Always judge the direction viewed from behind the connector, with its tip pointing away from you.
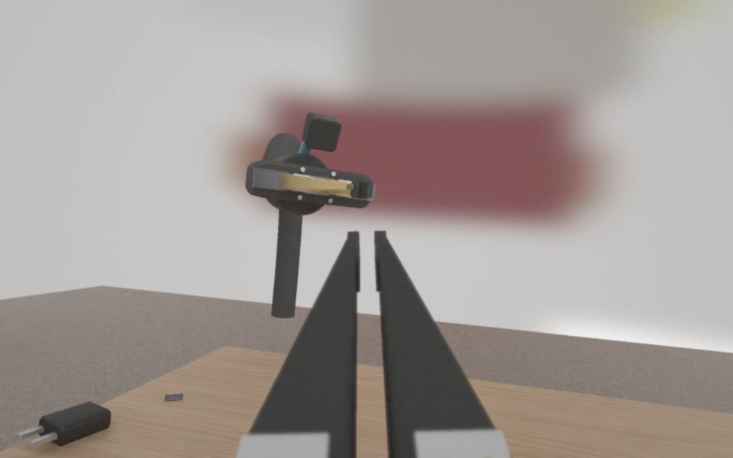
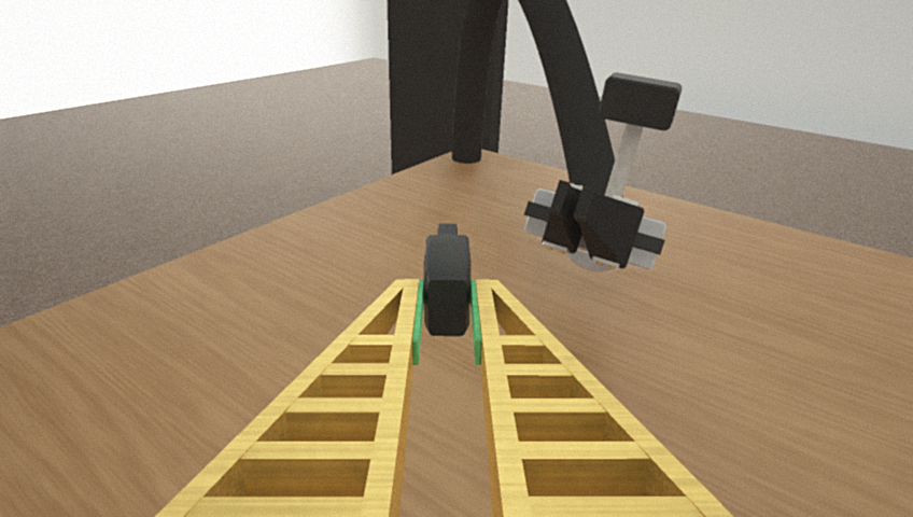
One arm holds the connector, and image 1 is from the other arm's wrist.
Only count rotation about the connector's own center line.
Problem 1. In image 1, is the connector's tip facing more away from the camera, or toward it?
toward
